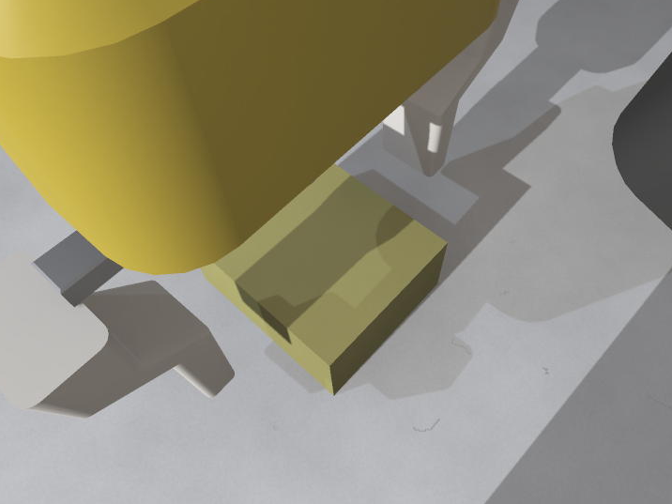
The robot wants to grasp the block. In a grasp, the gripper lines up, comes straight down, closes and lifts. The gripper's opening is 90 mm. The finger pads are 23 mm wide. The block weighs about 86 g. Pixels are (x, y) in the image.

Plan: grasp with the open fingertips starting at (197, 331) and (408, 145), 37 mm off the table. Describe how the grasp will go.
The fingers miss it, and close on air.
